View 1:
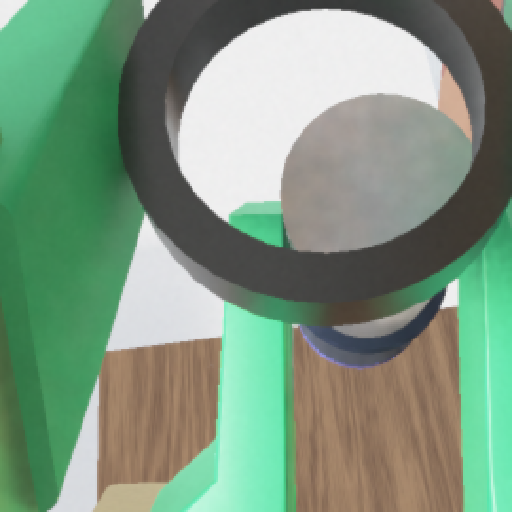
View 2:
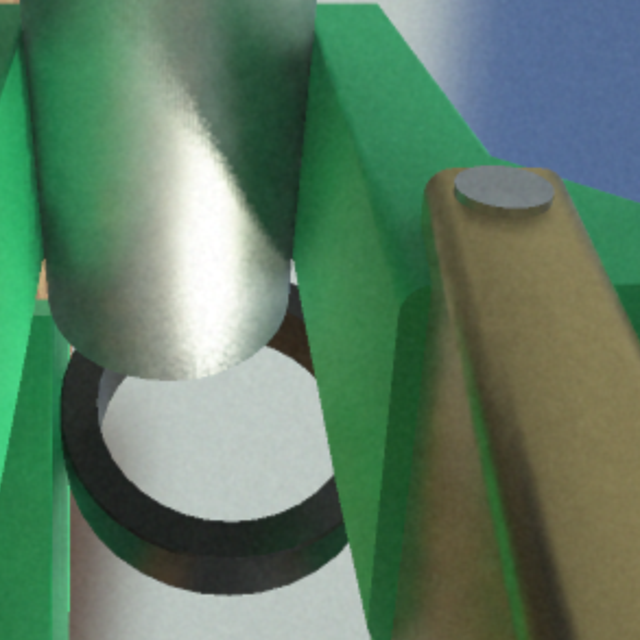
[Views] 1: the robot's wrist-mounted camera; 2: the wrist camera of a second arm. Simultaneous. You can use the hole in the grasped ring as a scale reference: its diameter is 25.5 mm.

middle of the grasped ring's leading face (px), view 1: (326, 137)
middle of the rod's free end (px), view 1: (383, 192)
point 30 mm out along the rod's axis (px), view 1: (401, 110)
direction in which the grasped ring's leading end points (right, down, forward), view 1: [-0.02, 0.42, 0.91]
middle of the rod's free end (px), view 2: (168, 287)
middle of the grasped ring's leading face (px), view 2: (225, 400)
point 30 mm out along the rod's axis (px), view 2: (168, 485)
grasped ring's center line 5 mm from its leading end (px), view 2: (223, 425)
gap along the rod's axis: 17.5 mm
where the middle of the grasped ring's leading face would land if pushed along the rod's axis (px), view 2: (232, 276)
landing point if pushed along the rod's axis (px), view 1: (327, 180)
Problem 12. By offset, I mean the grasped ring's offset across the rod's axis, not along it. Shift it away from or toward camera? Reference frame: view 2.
Toward
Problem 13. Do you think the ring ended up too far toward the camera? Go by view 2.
No
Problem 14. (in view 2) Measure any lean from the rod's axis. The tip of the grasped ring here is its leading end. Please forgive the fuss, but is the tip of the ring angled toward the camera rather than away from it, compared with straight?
Yes
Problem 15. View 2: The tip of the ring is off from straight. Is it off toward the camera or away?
toward
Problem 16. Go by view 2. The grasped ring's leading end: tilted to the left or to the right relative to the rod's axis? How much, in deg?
1° right
